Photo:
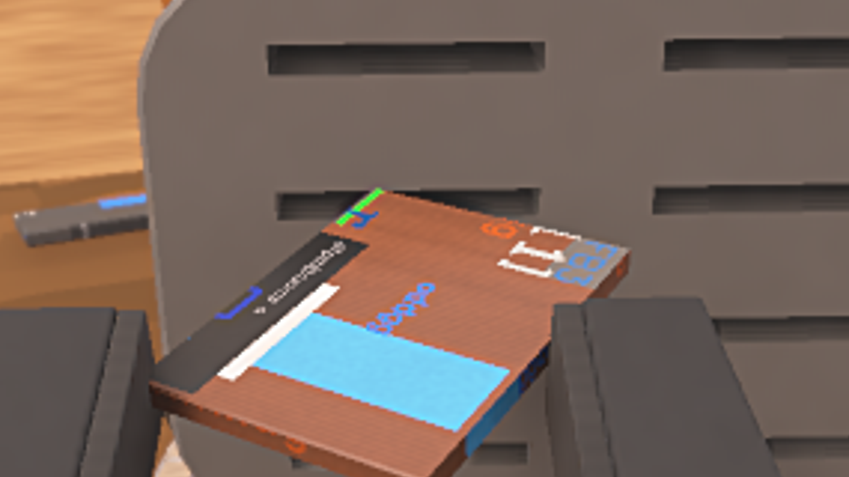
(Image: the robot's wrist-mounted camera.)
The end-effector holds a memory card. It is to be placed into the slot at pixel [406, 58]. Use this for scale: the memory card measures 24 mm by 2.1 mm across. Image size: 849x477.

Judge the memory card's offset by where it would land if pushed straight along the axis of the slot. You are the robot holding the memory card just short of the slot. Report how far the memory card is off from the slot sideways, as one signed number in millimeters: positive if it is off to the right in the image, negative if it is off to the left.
+7.4 mm

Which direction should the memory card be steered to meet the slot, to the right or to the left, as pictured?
It should be steered to the left.

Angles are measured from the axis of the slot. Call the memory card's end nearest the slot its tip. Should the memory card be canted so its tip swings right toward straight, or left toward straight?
Left

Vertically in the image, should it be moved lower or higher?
Higher

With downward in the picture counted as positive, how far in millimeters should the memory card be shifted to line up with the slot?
-11.1 mm

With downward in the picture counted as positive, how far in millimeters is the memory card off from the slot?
+11.1 mm

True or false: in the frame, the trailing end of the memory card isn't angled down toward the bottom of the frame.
False

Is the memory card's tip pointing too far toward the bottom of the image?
No

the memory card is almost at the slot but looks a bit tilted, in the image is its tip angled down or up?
its tip is angled up.
